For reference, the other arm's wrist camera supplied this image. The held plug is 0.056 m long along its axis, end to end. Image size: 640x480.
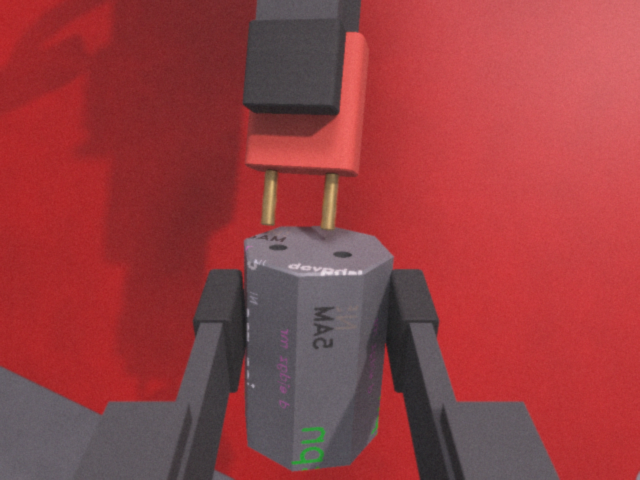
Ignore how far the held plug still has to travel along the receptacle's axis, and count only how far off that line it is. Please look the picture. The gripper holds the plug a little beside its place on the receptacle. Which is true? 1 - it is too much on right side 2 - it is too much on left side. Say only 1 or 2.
2
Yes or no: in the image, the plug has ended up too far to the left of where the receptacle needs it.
Yes
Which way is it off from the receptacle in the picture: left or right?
Left
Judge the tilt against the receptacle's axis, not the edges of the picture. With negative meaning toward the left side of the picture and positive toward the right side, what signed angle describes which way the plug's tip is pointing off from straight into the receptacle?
-3°
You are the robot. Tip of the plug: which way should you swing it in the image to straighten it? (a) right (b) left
a
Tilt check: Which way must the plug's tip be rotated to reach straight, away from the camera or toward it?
The tip must be rotated 18° away from the camera.
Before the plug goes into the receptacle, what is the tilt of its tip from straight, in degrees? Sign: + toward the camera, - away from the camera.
+18°
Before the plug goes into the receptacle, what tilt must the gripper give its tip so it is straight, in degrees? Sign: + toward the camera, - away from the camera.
-18°
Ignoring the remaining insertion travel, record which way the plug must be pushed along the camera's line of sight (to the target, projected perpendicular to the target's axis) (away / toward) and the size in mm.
Toward, 10 mm
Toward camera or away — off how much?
10 mm away from the camera.
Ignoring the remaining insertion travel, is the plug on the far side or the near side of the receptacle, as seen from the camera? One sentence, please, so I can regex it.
It is on the far side.
